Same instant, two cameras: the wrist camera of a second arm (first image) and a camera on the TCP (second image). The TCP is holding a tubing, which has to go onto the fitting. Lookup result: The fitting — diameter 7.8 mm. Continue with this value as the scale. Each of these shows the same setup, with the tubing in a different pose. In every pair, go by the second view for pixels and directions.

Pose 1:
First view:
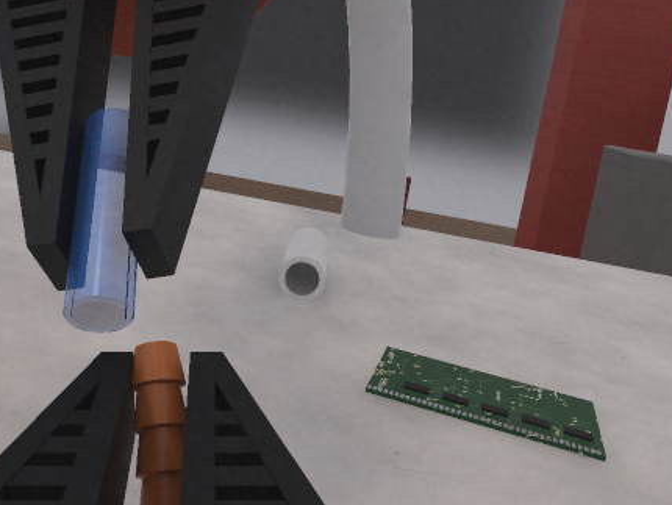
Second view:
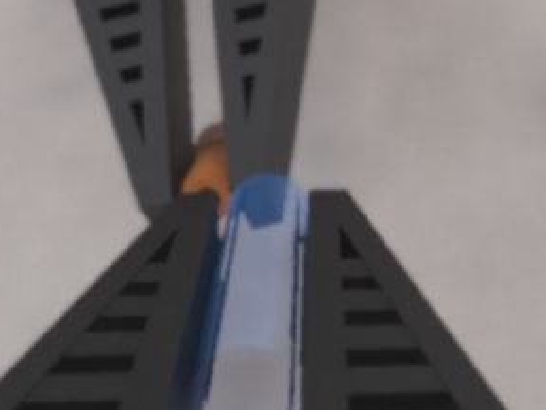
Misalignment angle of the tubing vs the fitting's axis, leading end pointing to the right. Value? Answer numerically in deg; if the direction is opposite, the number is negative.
+2
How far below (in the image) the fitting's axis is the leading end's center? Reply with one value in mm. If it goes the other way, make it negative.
0
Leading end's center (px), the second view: [269, 211]
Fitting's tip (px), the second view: [206, 201]
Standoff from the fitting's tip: 6 mm

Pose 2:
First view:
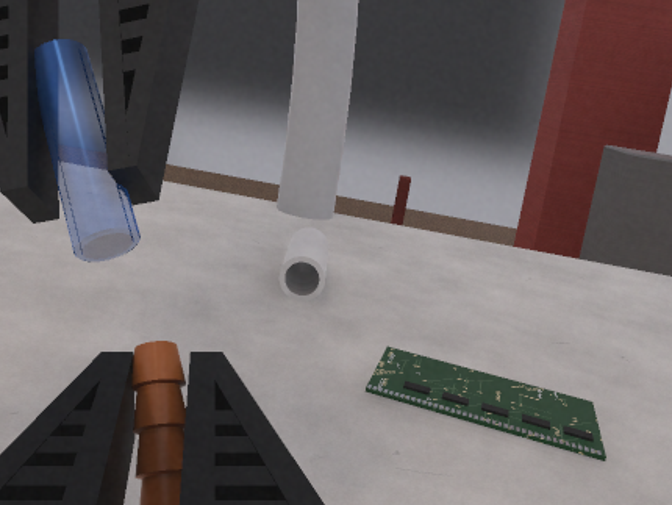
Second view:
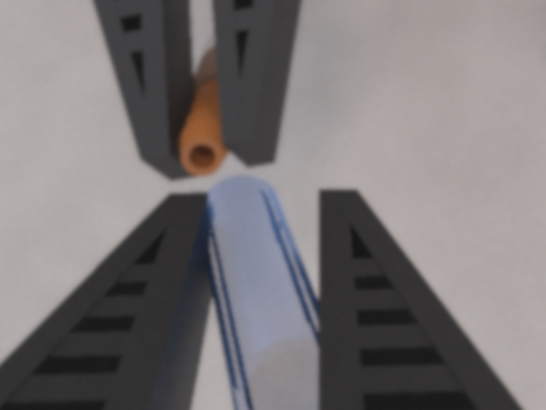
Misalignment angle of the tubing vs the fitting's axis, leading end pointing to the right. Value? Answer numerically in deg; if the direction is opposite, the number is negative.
-11
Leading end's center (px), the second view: [239, 212]
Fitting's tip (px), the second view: [202, 157]
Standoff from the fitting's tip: 17 mm
